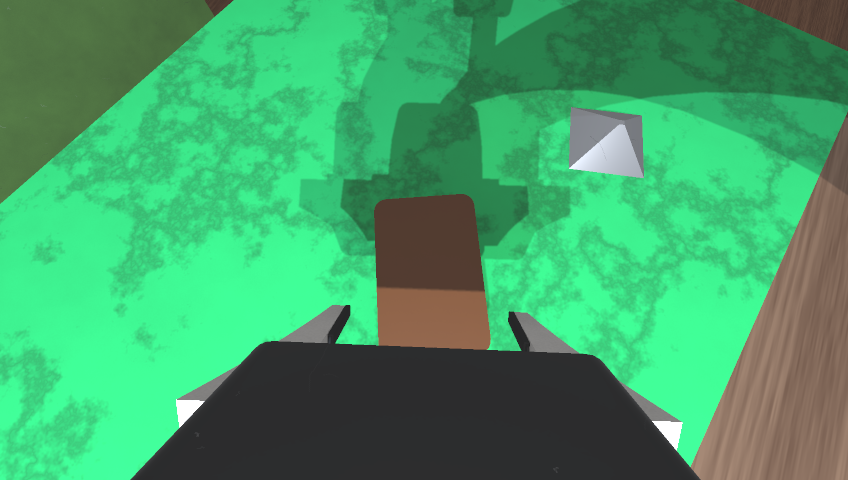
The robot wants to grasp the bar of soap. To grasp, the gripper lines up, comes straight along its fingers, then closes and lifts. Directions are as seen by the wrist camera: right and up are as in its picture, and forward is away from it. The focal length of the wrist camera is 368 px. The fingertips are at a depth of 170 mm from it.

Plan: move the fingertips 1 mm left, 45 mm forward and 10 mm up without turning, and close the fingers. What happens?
It's held firmly, and lifts cleanly.

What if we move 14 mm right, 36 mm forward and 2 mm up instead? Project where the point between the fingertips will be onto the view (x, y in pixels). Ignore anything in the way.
(452, 296)

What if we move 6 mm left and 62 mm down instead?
(416, 446)

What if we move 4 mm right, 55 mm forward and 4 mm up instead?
(434, 287)

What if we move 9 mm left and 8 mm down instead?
(408, 331)
